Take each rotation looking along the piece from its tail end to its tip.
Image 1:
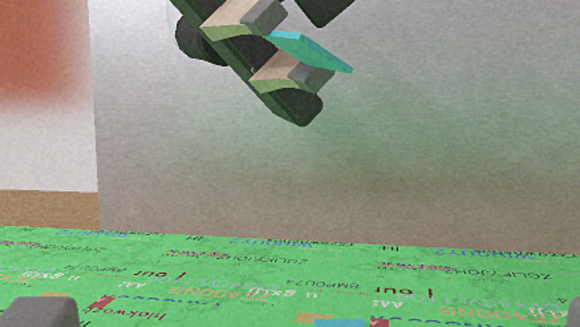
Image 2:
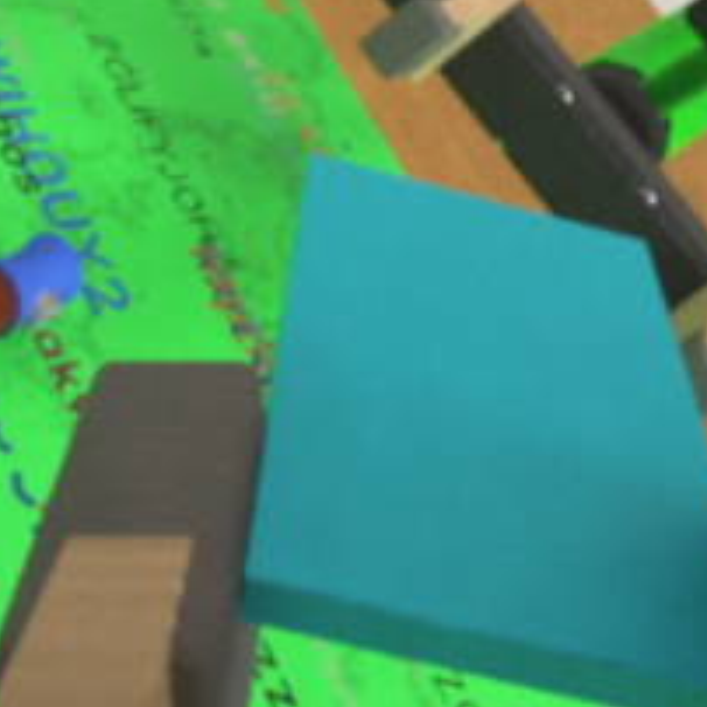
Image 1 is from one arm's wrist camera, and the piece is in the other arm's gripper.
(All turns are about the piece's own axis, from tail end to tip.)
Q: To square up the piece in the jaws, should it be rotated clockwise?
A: no
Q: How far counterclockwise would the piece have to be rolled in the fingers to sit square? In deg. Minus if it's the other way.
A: 16.5
